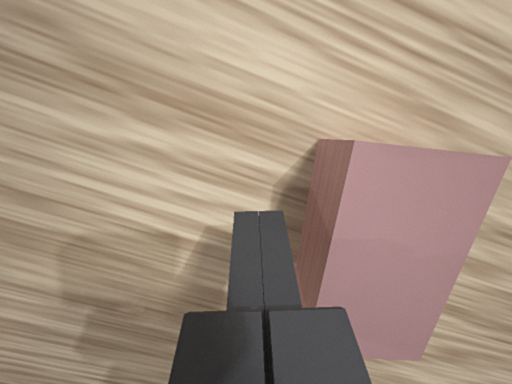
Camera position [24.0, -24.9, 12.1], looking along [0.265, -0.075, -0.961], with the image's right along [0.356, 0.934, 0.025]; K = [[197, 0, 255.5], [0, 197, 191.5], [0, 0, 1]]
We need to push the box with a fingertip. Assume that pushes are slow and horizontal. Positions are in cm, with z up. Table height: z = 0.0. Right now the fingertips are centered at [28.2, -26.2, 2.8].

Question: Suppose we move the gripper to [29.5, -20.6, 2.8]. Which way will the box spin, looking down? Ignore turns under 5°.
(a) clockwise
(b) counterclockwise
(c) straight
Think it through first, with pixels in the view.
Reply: The push goes from [258, 225] to [369, 210].
In the view, it goes mostly right.
The center of mass is at [367, 246]. Projected to the push's height, it's at [375, 253].
The push's line passes above the center of mass.
Pushing right, above the center of mass, turns it clockwise.
Answer: a
